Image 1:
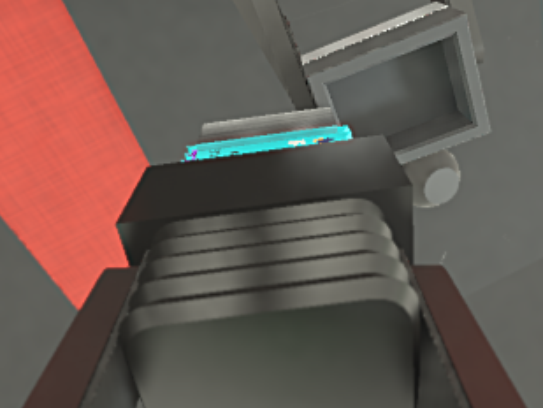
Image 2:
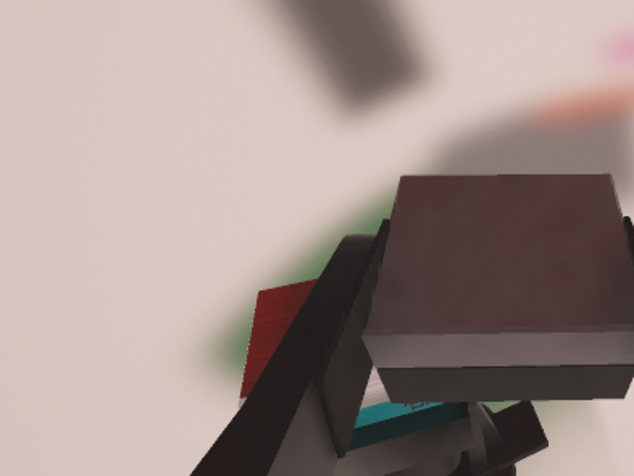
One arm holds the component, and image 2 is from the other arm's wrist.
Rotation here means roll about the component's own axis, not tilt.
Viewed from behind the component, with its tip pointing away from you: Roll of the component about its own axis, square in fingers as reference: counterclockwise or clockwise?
counterclockwise
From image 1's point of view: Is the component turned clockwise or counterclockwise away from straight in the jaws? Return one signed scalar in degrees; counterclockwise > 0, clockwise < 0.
8
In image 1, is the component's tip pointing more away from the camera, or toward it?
away
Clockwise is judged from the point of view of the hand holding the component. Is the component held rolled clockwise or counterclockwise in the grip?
counterclockwise
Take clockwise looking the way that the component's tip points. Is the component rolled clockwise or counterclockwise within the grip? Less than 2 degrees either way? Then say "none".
counterclockwise
